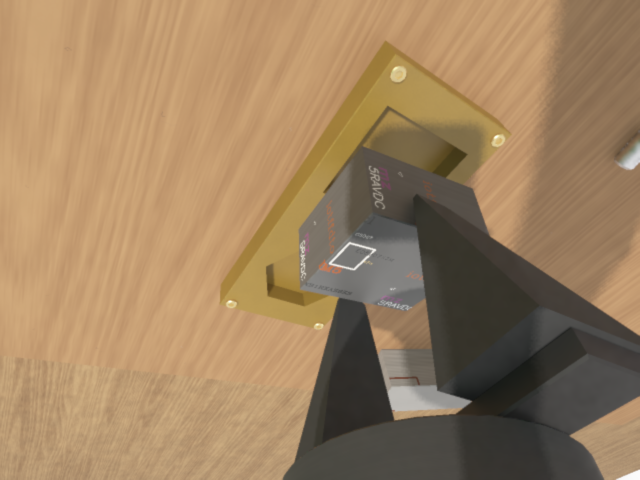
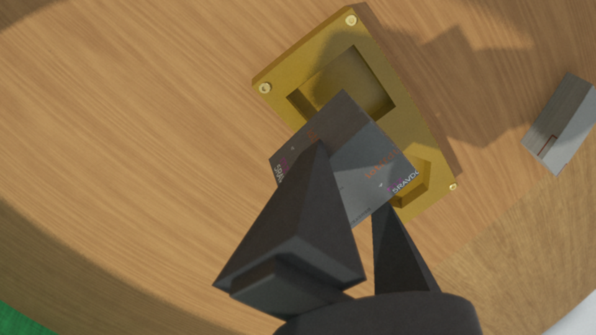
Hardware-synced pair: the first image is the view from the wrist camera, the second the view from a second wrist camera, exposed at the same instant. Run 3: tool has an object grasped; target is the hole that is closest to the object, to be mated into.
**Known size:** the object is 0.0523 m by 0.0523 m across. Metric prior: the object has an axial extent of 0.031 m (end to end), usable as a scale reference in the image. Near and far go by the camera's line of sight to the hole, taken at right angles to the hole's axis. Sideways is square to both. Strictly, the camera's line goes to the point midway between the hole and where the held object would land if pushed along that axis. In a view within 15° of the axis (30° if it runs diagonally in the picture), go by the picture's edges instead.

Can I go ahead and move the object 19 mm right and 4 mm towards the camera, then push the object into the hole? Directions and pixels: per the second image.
No. Tilt the object's tail end 3° left and 12° towards the camera, pivoting on its leading end. Roll it 6° clockwise, as seen from its tail end. Then make that move, and push it straight in.
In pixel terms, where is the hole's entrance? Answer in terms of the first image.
(394, 173)
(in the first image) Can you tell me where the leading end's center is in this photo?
(381, 209)
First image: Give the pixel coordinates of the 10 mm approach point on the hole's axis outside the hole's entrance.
(400, 185)
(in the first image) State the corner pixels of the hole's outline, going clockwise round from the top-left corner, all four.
(387, 105), (467, 154), (400, 226), (322, 192)
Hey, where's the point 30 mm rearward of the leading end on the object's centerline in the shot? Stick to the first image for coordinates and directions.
(392, 270)
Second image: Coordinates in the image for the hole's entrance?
(343, 101)
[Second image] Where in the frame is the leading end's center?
(334, 148)
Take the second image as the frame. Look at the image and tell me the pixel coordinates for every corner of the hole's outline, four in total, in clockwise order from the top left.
(285, 97), (353, 44), (396, 106), (334, 152)
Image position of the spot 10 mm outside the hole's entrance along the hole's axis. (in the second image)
(348, 107)
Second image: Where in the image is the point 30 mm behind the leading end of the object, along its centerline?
(356, 185)
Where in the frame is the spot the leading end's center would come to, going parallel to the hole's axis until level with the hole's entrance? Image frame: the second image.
(321, 121)
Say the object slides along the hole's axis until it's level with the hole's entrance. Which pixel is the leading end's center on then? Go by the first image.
(362, 161)
